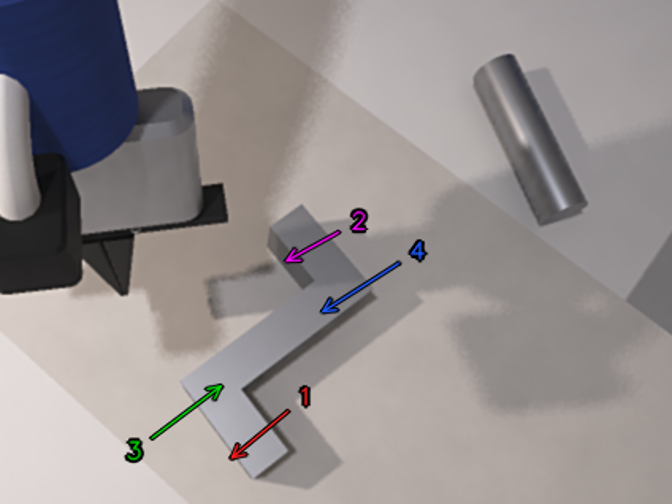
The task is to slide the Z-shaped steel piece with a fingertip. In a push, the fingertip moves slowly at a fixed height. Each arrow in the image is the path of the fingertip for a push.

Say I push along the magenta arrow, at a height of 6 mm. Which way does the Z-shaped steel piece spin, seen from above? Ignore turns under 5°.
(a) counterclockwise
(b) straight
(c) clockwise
a
